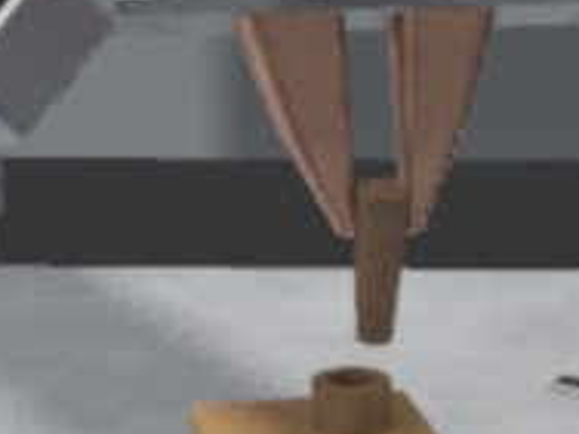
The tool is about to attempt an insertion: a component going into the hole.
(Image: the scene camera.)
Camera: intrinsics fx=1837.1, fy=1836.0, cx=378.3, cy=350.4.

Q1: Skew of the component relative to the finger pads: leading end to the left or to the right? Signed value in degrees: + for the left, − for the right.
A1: 0

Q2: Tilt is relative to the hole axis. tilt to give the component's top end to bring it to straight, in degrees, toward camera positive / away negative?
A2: -13°

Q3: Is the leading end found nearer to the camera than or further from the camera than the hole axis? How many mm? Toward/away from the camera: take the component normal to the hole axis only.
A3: Hard to tell from this view: somewhere between 11 mm further and 22 mm further. A closer look or another angle would help.
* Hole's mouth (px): (351, 379)
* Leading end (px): (374, 336)
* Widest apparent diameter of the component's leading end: 38 px
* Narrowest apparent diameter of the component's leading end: 19 px
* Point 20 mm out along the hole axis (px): (351, 306)
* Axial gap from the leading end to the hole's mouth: 8 mm
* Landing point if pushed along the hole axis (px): (374, 364)
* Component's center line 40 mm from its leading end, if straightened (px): (374, 191)
